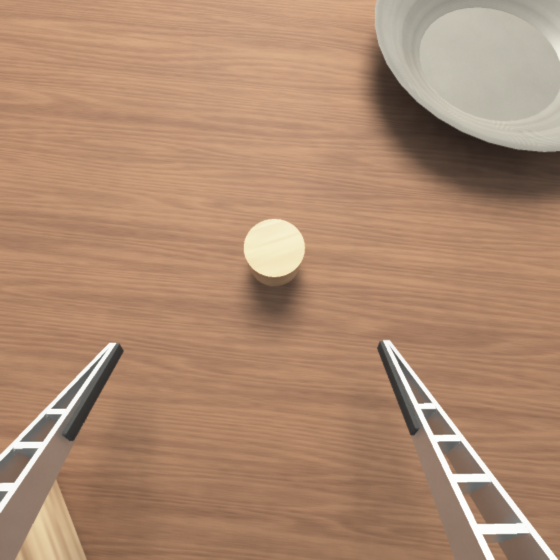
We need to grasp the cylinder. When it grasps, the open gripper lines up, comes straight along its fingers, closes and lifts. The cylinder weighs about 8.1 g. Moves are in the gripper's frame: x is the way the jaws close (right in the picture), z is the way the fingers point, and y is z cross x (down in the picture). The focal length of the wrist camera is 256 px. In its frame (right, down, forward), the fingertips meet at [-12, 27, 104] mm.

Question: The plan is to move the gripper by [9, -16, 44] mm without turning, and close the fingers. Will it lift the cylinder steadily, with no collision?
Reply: Yes.
